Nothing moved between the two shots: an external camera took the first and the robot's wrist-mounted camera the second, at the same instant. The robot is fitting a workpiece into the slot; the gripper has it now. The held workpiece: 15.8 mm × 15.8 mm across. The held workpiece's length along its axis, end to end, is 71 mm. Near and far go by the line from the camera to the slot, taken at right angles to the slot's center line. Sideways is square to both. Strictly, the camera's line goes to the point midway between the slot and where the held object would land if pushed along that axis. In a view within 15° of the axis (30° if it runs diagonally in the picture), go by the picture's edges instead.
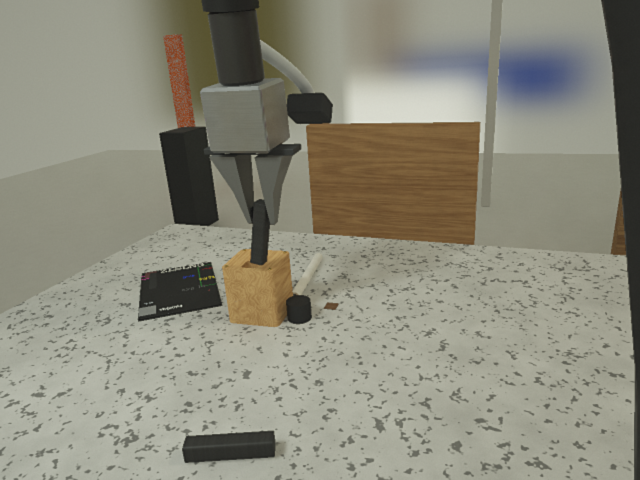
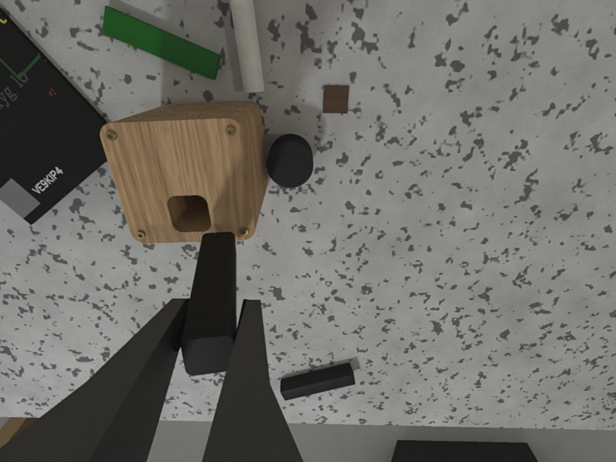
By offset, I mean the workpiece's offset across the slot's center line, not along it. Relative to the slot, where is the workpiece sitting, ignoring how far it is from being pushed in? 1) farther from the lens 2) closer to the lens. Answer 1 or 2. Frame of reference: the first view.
2

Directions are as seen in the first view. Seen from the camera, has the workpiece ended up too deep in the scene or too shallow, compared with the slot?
Too shallow

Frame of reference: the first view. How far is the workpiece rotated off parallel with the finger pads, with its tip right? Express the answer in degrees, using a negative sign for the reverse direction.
-10

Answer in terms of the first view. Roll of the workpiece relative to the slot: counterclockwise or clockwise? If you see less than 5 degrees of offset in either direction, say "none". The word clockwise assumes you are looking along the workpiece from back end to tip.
none

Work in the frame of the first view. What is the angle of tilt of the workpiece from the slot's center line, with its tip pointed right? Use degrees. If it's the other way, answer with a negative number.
-9

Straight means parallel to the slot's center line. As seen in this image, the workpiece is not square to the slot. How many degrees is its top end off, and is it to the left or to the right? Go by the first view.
9 degrees, to the right

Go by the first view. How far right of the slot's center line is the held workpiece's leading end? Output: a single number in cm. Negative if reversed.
0.8

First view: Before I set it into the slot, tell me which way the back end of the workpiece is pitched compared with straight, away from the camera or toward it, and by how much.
Toward the camera by 4°

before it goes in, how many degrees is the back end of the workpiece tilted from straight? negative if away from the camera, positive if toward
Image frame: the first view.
+4°
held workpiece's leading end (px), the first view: (258, 261)
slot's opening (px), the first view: (251, 264)
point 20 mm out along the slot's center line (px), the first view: (249, 248)
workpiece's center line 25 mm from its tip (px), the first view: (260, 241)
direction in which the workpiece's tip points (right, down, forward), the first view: [-0.11, 0.91, 0.39]
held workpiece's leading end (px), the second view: (219, 246)
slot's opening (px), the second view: (189, 214)
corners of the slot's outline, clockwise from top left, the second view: (165, 196), (205, 194), (212, 231), (174, 232)
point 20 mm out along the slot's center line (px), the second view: (176, 232)
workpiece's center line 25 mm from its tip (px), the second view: (217, 274)
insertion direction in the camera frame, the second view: [0.00, -0.47, 0.89]
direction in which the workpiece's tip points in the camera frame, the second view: [-0.18, -0.45, 0.88]
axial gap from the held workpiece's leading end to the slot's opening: 1.0 cm
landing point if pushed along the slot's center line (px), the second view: (223, 236)
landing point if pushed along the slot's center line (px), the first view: (259, 269)
